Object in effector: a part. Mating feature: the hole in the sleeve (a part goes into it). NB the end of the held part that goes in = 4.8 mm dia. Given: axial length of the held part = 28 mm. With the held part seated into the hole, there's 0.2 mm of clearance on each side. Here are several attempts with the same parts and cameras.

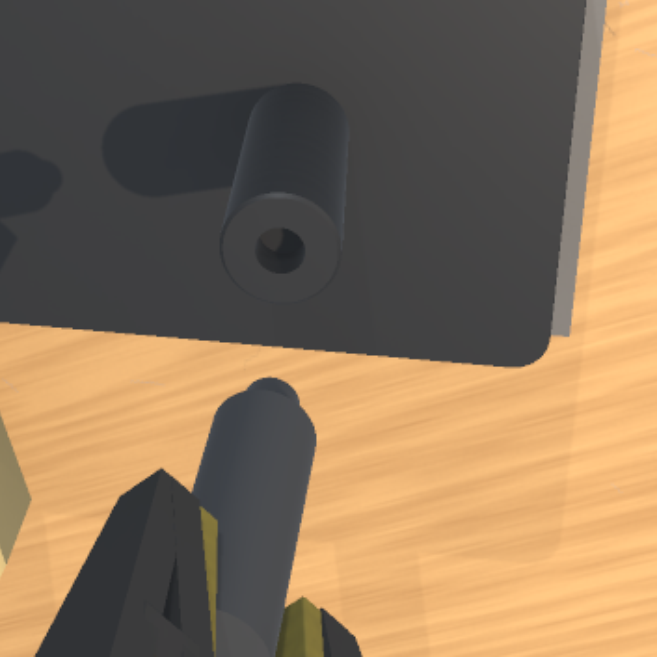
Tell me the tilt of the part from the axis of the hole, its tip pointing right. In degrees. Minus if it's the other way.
4
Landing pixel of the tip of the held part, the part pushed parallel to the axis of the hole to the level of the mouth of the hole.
[290, 262]

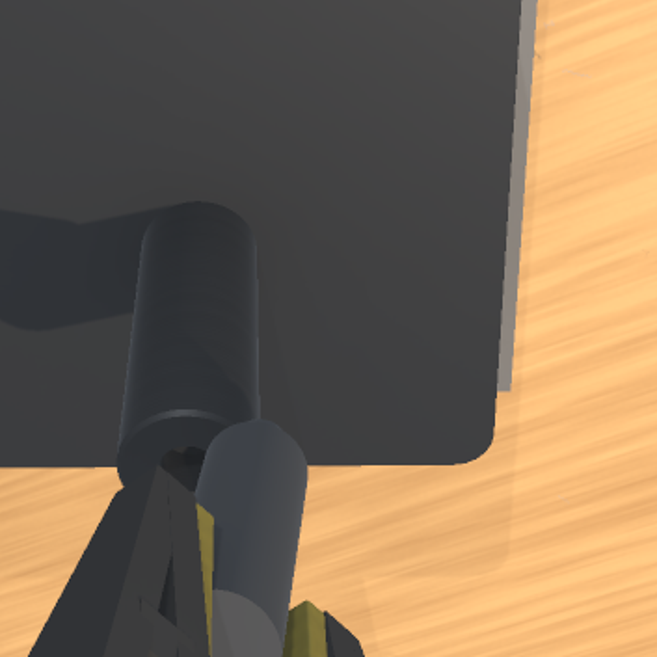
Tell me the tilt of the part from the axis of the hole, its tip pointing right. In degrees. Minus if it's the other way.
7
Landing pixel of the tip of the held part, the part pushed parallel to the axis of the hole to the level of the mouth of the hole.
[261, 437]

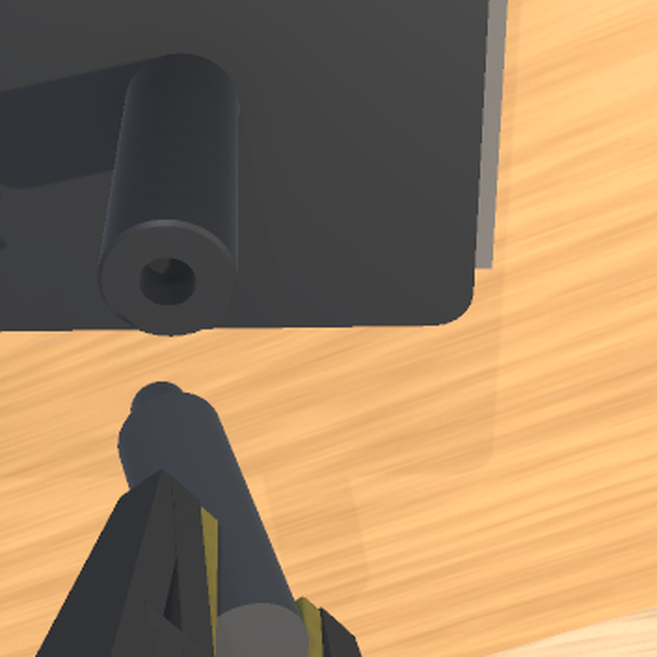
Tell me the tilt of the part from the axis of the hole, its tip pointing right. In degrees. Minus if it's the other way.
-15
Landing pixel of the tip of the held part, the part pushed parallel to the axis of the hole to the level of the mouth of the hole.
[163, 333]

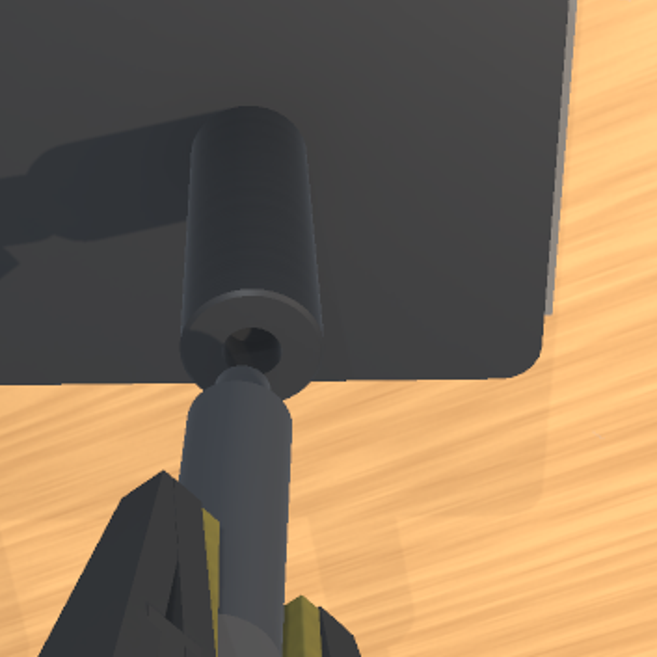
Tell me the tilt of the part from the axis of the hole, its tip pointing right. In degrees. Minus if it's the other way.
4
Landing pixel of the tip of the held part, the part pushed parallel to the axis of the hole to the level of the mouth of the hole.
[242, 360]

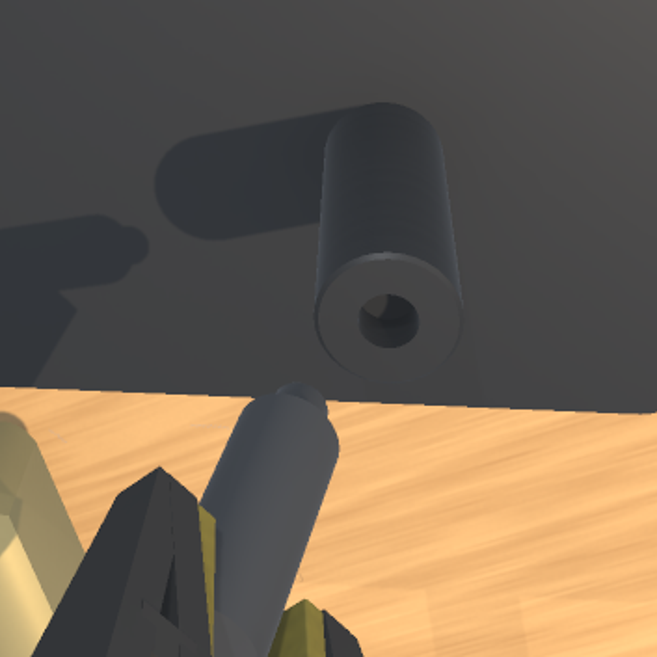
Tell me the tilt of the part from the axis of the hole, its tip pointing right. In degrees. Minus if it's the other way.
11
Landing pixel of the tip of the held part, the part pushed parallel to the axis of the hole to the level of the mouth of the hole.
[302, 386]
